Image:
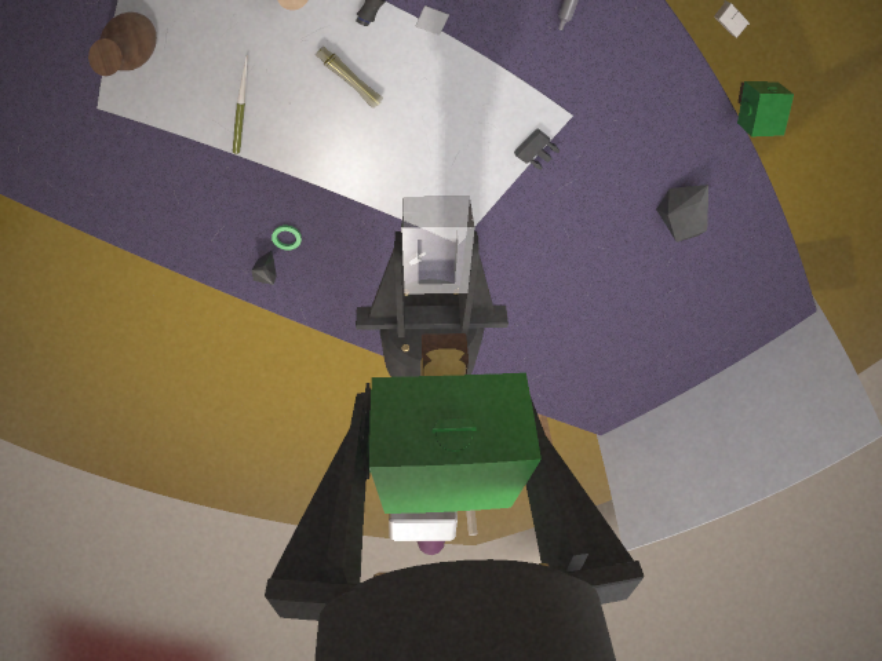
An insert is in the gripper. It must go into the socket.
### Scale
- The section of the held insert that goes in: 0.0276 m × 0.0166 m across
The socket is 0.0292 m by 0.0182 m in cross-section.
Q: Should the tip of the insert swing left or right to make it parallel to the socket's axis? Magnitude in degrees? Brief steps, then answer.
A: Tip at (442, 353)
50 mm back along its center line: (450, 474)
If it were straight, that would be at (449, 474)
The difference has a component of 1.3 px right
At about 2.95 px/mm, that's 1.3 / 2.95 = 0.4 mm
Its rear end leans asin(0.4 / 50) = 0° that way
Answer: 0°
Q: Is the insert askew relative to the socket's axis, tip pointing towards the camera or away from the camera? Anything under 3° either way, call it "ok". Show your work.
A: If it were straight, the insert would be seen about 55° from end-on
It's seen about 55° from end-on
Its rear end leans 55 - 55 = 0°
Answer: ok
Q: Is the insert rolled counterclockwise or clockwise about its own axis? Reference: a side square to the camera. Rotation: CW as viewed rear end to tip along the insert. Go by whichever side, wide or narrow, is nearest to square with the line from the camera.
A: Clockwise
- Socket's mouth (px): (437, 262)
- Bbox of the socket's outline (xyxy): [417, 239, 458, 284]
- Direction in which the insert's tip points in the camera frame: [-0.05, -0.79, 0.61]
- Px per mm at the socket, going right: 2.1
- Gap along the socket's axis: 52.7 mm
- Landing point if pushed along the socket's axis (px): (437, 261)
